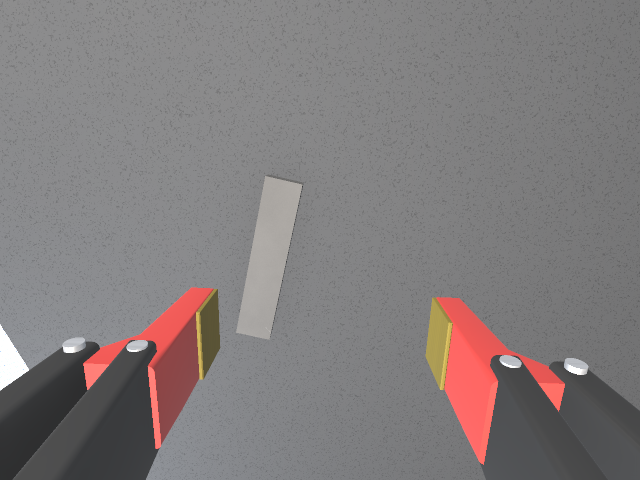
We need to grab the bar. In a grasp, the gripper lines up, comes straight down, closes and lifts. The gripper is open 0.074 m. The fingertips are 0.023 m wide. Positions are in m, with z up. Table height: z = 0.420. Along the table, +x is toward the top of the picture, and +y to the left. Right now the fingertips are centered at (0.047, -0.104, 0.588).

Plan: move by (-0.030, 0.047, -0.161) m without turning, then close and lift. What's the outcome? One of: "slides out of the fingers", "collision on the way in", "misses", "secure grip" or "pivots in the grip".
secure grip
